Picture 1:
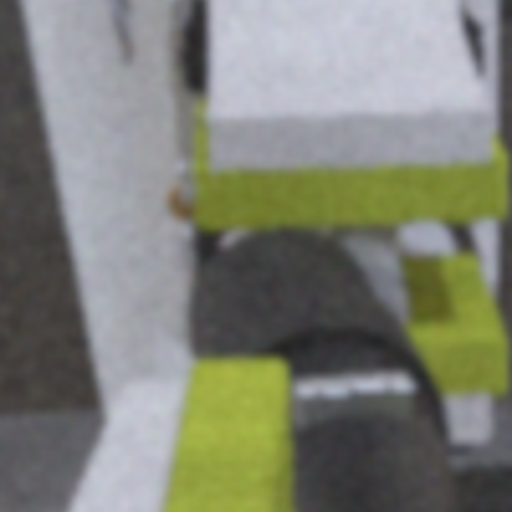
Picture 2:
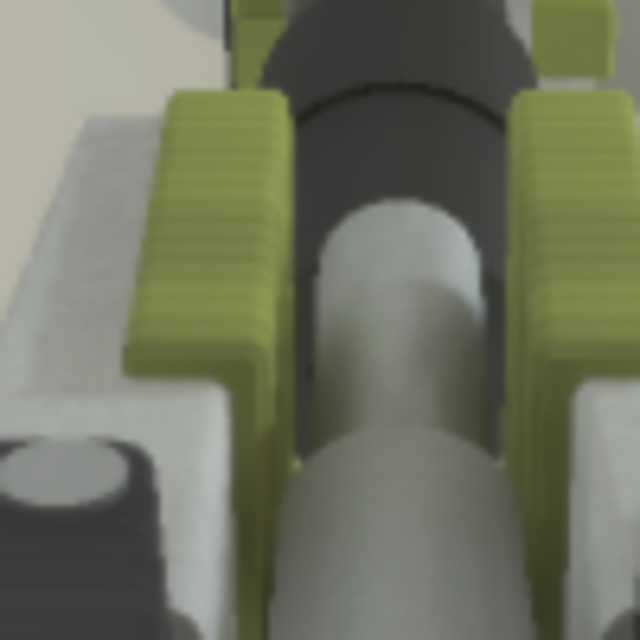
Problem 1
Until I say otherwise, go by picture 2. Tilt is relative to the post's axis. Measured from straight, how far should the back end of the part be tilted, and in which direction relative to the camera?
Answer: 6°, away from the camera
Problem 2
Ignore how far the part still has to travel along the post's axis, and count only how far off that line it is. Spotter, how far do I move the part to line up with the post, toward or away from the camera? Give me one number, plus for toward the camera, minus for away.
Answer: +6.5 mm
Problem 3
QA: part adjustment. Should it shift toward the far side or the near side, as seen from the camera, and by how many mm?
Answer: Near side, 6.5 mm
